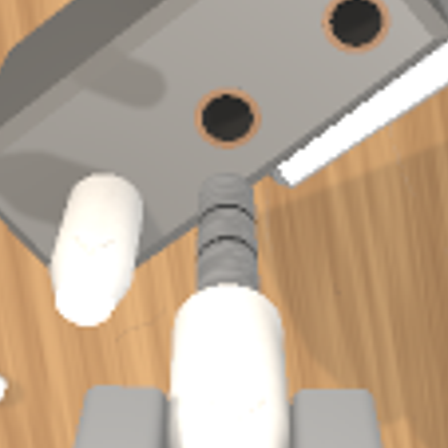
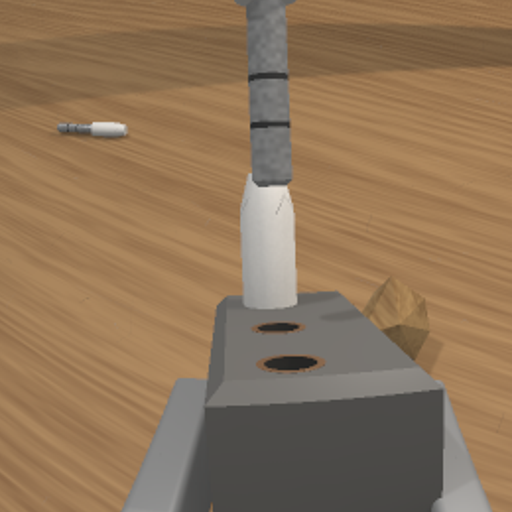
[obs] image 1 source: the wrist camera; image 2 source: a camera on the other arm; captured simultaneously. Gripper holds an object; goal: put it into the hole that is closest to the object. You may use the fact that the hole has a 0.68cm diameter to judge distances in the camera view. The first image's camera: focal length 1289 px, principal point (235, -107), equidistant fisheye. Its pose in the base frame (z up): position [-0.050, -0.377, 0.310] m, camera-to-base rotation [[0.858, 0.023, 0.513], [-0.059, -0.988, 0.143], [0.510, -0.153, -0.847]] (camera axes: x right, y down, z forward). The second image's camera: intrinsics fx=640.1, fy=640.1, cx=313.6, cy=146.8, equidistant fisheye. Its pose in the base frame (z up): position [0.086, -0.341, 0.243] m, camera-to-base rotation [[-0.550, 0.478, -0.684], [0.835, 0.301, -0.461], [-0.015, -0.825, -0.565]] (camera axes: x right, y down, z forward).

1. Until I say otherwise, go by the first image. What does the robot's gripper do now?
It's lined up and straight, so guide it straight in.
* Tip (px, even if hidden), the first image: (226, 193)
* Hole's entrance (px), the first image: (227, 118)
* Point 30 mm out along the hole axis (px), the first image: (223, 222)
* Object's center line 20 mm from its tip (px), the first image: (227, 278)
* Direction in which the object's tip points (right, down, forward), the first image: [-0.01, -0.22, 0.98]
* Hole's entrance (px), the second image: (278, 327)
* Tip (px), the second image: (272, 186)
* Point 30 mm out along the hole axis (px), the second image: (271, 139)
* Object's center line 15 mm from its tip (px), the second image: (268, 91)
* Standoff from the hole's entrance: 22.6 mm
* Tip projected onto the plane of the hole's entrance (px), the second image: (277, 327)
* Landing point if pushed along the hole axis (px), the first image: (228, 118)
